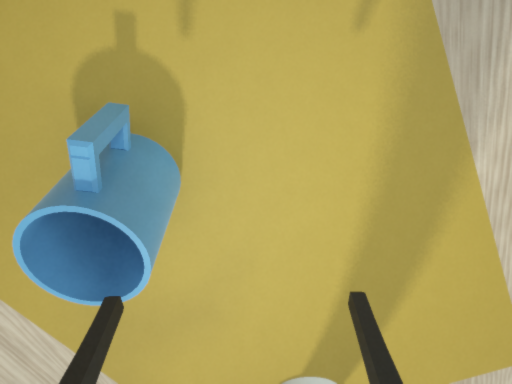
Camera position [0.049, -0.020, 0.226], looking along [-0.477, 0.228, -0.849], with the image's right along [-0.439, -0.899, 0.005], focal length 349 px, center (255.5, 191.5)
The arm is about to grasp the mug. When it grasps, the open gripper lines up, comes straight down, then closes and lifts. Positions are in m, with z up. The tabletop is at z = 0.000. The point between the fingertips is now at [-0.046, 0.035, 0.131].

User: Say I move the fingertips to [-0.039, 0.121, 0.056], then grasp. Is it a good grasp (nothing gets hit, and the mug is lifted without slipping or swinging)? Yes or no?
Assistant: Yes

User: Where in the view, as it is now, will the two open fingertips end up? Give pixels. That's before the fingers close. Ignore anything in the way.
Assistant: [42, 240] and [186, 238]

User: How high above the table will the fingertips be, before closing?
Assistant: 0.056 m

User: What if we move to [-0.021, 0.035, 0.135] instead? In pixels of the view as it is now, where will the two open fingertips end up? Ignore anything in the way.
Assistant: [73, 266] and [329, 261]
